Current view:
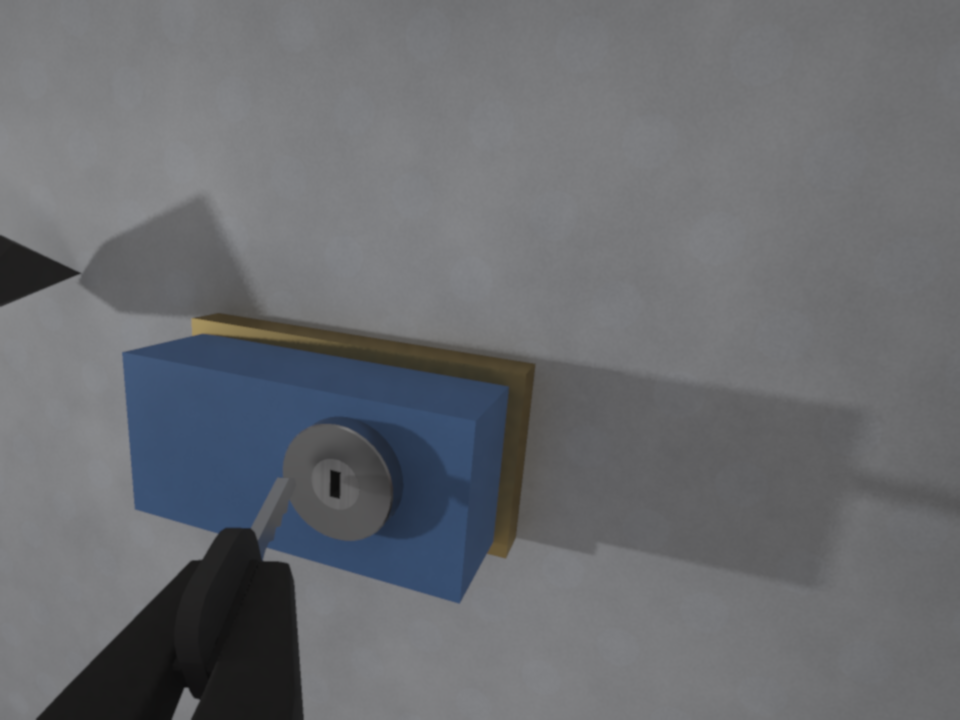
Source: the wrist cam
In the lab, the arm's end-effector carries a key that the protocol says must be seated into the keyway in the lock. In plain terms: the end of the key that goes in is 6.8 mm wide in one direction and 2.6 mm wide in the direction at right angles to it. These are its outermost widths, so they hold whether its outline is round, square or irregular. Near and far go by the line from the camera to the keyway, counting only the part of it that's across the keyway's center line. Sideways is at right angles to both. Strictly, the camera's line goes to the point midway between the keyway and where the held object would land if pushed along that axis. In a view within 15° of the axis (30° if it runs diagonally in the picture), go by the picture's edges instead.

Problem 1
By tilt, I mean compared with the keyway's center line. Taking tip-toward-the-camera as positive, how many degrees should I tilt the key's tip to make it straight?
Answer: 4 degrees
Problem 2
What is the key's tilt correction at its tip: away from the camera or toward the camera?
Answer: The tip needs 4° toward the camera.
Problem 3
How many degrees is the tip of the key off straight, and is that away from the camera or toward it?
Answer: 4°, away from the camera
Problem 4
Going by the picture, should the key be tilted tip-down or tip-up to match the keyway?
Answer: tip-down
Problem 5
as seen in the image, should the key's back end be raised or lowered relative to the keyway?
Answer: it should be raised.
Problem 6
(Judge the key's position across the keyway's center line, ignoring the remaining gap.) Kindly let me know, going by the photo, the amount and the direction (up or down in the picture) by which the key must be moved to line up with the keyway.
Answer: Down, 7 mm
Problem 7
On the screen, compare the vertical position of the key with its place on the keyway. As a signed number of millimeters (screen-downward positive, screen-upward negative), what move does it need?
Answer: +7 mm
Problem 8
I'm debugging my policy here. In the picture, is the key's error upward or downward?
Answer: Upward
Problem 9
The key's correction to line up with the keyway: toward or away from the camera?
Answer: Toward
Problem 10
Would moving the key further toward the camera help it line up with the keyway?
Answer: Yes
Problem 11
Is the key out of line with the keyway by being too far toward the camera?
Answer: No
